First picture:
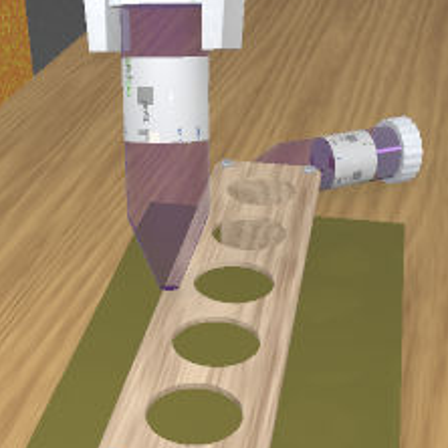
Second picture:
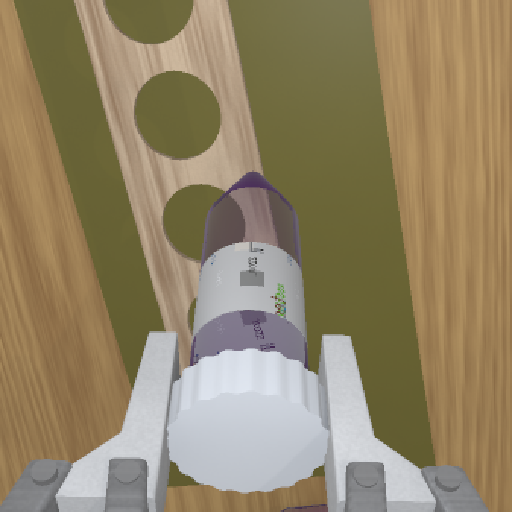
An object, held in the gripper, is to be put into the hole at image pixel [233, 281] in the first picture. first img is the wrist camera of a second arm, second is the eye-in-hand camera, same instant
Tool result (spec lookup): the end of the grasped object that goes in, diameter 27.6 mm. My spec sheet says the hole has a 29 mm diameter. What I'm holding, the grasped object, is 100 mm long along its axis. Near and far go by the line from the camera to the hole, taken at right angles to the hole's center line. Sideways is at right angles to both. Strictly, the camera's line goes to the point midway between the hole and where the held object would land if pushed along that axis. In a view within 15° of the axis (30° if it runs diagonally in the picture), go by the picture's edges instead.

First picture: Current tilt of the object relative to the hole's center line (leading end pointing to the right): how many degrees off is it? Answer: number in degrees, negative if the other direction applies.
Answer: 1

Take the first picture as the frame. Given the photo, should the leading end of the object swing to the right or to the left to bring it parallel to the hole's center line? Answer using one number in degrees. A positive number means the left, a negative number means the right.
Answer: 1

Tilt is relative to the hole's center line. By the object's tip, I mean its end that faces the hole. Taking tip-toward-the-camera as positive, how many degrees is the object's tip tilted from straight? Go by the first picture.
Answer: 18 degrees

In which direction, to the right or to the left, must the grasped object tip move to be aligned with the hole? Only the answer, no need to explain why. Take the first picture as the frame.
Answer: Right

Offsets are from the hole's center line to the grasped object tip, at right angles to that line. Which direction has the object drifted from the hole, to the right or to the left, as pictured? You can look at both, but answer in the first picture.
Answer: It has drifted to the left.

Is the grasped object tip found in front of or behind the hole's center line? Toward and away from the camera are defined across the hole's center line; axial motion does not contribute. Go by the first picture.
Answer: In front

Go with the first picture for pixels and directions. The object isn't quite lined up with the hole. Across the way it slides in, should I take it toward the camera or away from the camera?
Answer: away
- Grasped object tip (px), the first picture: (169, 287)
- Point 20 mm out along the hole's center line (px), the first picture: (235, 231)
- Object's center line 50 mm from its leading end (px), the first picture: (166, 138)
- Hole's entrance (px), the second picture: (203, 224)
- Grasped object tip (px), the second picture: (253, 180)
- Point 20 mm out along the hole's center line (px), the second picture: (189, 247)
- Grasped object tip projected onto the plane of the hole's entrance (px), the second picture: (254, 177)
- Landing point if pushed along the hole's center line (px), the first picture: (169, 295)

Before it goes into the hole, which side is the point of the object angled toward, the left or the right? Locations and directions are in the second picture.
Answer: It's angled toward the left.

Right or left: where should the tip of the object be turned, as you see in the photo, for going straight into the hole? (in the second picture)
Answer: right

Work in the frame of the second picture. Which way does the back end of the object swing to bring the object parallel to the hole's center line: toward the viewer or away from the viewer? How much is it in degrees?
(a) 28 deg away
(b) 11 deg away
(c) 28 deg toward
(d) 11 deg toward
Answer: d
